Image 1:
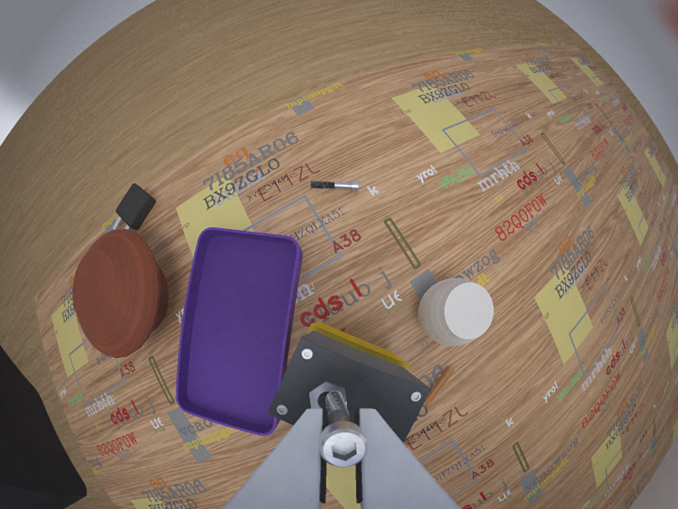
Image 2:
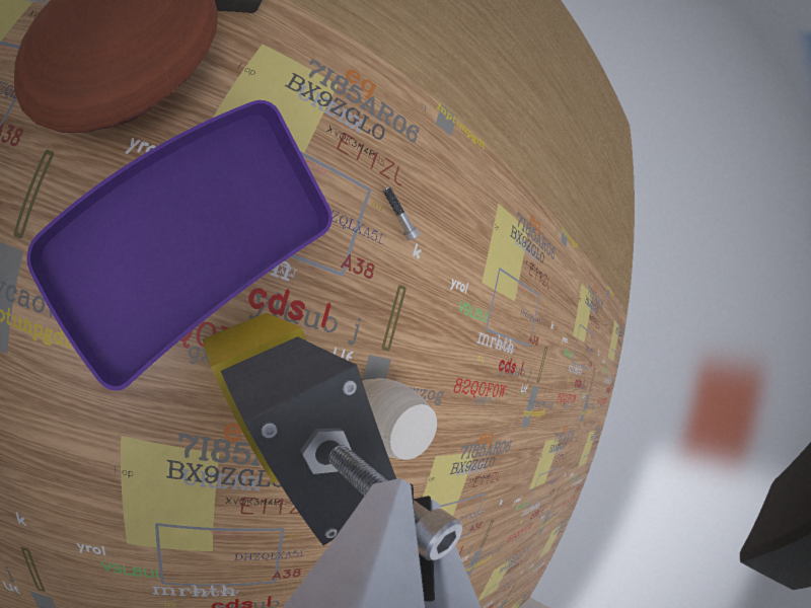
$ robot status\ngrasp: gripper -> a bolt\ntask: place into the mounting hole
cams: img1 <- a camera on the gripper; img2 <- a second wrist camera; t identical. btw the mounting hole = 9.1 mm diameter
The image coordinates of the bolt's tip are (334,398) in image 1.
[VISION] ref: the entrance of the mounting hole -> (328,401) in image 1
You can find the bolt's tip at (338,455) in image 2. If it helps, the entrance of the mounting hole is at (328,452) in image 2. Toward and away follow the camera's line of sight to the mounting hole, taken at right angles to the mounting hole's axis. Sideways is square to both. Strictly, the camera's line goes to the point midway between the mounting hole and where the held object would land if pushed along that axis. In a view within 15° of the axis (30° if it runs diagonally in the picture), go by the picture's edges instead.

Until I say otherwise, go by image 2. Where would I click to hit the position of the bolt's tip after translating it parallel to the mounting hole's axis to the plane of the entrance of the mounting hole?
(336,453)

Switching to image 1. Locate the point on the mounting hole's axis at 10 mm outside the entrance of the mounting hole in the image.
(327,408)

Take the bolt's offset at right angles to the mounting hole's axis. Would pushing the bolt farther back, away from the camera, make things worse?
No

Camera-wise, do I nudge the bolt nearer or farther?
farther

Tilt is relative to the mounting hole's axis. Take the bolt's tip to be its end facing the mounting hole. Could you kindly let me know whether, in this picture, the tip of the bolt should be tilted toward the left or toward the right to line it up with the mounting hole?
The tip should be tilted toward the right.

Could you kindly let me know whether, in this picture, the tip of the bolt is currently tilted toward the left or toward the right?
The tip is tilted toward the left.

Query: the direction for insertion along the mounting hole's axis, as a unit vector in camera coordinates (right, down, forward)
[0.00, 0.22, 0.98]

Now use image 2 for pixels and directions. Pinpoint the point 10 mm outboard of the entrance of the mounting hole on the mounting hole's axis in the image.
(343,467)

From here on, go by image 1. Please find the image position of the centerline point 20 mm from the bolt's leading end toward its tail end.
(337,415)

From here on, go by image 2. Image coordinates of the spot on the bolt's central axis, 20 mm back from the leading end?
(375,487)

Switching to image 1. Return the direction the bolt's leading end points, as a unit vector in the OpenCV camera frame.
[-0.07, 0.22, 0.97]

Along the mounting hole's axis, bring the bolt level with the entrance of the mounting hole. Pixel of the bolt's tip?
(335,397)

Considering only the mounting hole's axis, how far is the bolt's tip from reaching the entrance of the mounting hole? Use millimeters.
1 mm
